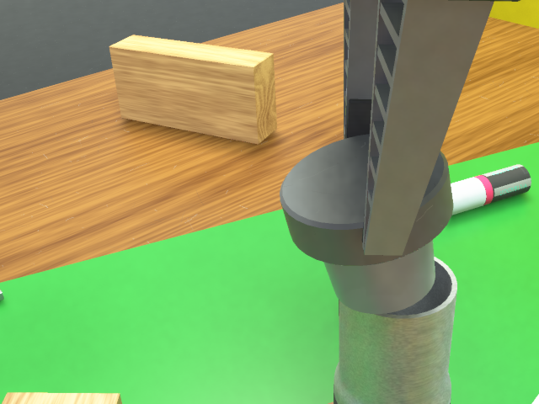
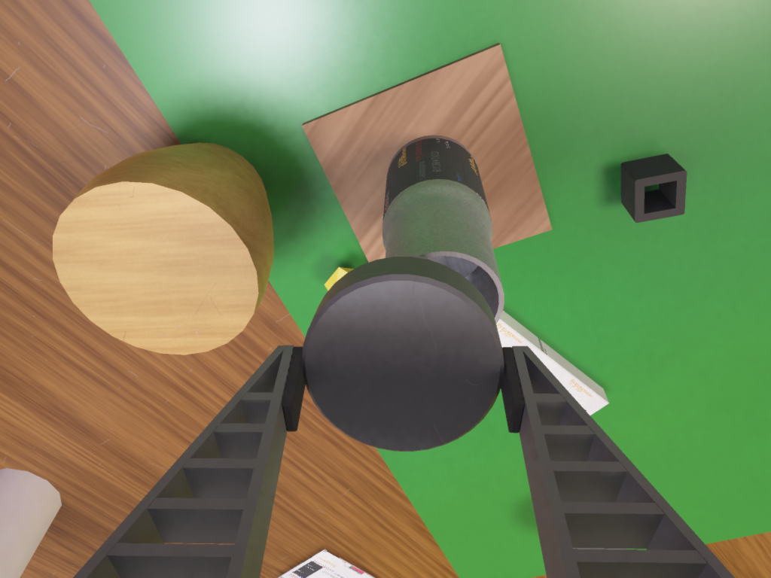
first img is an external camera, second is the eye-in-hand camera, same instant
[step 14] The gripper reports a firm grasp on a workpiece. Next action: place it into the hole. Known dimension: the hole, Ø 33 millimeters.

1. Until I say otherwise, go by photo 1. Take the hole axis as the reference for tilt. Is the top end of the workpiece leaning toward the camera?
Yes
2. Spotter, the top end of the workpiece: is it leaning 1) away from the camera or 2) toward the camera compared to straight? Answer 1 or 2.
2
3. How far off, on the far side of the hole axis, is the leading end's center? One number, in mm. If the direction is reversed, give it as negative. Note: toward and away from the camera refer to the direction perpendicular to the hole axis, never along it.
-11.3
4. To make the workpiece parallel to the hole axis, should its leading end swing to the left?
Yes
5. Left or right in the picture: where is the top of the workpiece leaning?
Left
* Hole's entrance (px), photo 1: (397, 280)
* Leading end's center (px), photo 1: (383, 278)
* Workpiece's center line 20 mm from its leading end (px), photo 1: (371, 223)
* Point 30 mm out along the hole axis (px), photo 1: (401, 197)
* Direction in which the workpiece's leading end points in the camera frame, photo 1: [0.25, 0.81, 0.53]
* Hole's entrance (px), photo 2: (442, 304)
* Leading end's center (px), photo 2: (407, 305)
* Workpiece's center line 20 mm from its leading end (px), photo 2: (404, 337)
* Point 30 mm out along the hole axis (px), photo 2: (448, 372)
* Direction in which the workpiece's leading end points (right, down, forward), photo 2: [0.07, -0.37, 0.92]
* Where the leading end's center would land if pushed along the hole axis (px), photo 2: (407, 287)
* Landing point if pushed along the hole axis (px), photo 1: (382, 302)
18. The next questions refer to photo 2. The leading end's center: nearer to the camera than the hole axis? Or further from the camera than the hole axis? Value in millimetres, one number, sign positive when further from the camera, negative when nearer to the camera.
-6.5
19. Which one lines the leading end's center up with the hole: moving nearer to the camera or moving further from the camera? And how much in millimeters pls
6.5 mm further
